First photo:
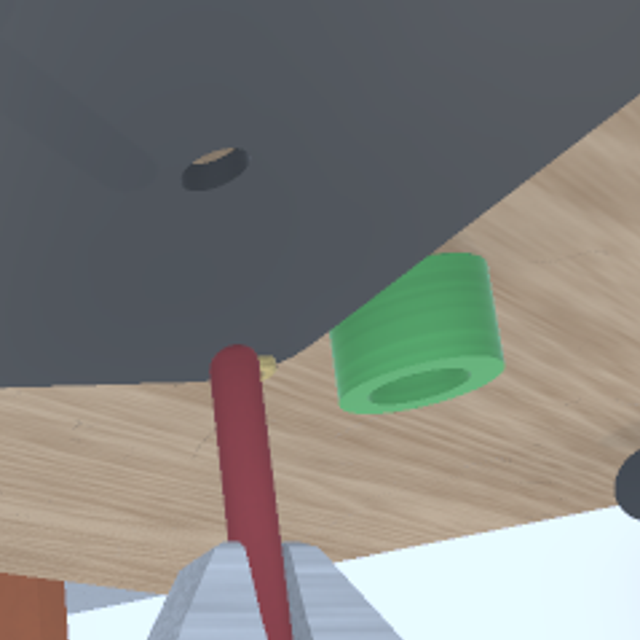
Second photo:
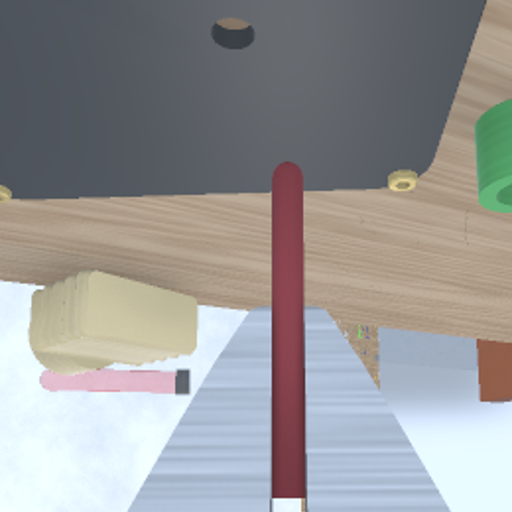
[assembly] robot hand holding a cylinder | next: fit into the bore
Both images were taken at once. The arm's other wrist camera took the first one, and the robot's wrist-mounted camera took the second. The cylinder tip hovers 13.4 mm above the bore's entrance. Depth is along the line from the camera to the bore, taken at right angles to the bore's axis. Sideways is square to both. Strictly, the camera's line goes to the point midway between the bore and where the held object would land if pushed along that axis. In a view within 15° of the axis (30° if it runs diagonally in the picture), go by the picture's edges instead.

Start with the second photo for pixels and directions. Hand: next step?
Shift the cylinder 8 mm to the left and 11 mm toward the viewer. Then guide it straight in.
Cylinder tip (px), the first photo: (231, 347)
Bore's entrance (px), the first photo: (214, 170)
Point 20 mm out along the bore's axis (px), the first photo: (235, 351)
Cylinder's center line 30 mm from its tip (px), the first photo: (261, 605)
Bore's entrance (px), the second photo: (233, 34)
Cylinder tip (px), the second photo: (287, 163)
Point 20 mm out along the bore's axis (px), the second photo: (231, 166)
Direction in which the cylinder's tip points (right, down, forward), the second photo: [-0.01, -0.99, 0.16]
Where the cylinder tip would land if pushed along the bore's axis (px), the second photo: (287, 85)
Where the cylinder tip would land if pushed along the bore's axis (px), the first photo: (219, 240)
